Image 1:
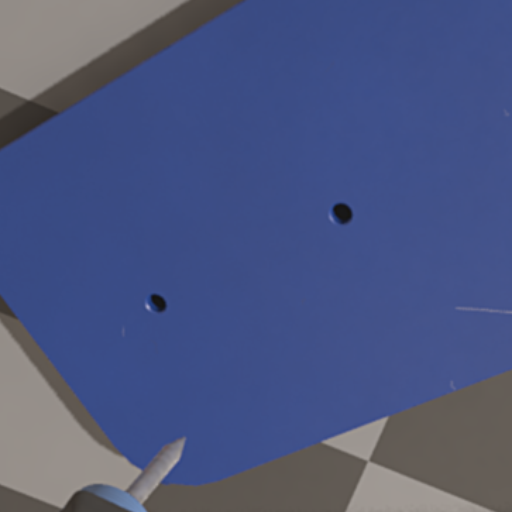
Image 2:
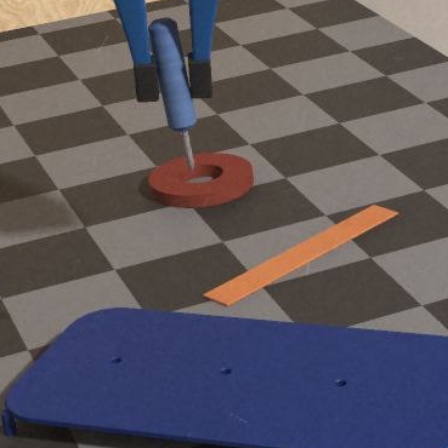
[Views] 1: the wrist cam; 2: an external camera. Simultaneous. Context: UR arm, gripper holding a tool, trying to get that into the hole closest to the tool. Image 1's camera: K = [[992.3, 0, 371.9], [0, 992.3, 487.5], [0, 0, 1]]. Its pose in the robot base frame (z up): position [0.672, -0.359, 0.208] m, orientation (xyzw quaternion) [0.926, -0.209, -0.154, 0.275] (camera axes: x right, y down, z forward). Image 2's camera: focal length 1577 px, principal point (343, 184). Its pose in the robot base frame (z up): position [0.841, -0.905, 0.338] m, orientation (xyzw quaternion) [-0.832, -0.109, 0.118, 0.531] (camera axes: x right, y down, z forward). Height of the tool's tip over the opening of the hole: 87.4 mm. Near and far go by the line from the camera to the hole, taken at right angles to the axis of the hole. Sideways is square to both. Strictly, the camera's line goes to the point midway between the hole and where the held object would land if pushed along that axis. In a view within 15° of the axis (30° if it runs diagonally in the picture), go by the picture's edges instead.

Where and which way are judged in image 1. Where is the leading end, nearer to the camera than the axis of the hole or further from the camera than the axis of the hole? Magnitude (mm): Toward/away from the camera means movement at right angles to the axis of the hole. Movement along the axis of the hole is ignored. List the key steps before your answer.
Image 1: leading end at (184, 437), hole at (340, 214)
Image 2: leading end at (192, 172), hole at (225, 371)
Let g be the gap along the axis, d the offset away from image 1's camera, and s the offset to the right in image 1
s ≈ -3.8 mm
In image 1 it looks 36.4 mm out along the axis: 0.39 g + 0.92 d + 0.02 s = 36.4
In image 2 it looks 77.2 mm out along the axis: 0.86 g - 0.05 d - 0.5 s = 77.2
Solving: g = 87.7 mm, d = 2.5 mm
So: further, 2.5 mm
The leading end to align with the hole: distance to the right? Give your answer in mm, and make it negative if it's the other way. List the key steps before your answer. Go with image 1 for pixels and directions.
Leading end at (184, 437), hole at (340, 214)
Gap along the axis ≈ 87.4 mm
Pushed straight in, it lands at (319, 213)
Its miss has a component of 18.6 px to the left
Scale that way ≈ 4.91 px/mm
Offset = 18.6 / 4.91 = 3.8 mm
So: 3.8
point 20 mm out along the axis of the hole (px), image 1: (320, 251)
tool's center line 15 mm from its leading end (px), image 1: (131, 499)
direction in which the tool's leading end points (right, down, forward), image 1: [0.29, -0.55, 0.78]
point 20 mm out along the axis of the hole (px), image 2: (219, 328)
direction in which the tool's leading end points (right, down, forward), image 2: [0.16, 0.93, 0.32]
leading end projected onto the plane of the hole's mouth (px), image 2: (218, 367)
